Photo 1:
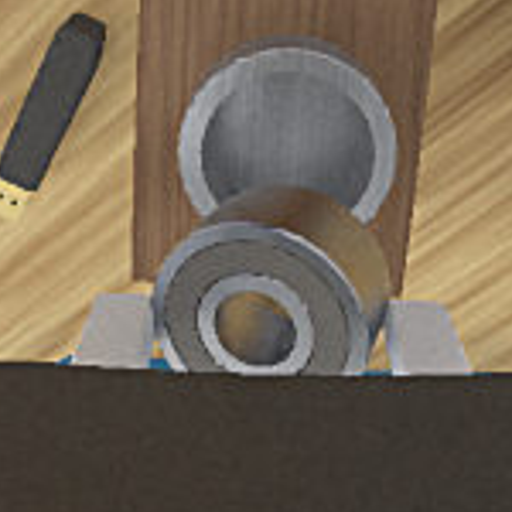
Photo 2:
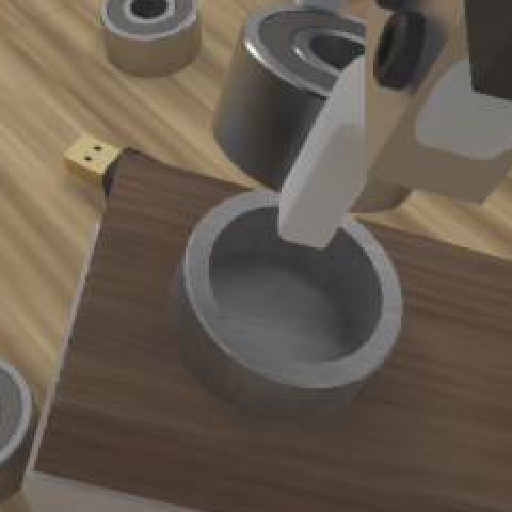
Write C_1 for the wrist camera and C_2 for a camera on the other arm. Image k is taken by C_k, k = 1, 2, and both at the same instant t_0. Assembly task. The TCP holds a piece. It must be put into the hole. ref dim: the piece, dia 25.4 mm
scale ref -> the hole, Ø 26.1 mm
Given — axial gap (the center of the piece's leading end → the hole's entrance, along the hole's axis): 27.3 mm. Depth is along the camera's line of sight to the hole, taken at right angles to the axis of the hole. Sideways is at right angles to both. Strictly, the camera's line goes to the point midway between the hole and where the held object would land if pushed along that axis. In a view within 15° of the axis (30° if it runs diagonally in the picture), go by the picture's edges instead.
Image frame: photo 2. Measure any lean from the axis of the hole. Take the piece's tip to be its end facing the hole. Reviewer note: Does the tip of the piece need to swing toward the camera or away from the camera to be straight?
The tip needs to swing 17.1° away from the camera.

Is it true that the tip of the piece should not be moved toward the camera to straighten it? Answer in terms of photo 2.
Yes

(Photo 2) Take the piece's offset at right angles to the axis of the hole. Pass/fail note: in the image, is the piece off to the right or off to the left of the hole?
Off to the left

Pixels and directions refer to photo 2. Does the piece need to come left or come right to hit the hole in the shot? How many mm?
Right, 7 mm
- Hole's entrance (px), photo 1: [288, 157]
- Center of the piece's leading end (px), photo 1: [288, 282]
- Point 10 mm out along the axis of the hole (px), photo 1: [289, 180]
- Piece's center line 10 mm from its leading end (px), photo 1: [262, 318]
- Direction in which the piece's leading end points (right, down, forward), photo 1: [0.31, -0.20, 0.93]
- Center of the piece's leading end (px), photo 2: [313, 148]
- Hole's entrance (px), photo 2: [297, 280]
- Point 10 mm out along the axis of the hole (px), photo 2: [320, 242]
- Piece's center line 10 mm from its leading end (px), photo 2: [341, 76]
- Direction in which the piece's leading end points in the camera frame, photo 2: [-0.27, 0.80, 0.54]
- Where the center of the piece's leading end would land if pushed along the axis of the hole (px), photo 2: [249, 268]
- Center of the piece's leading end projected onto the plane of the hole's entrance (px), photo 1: [284, 201]
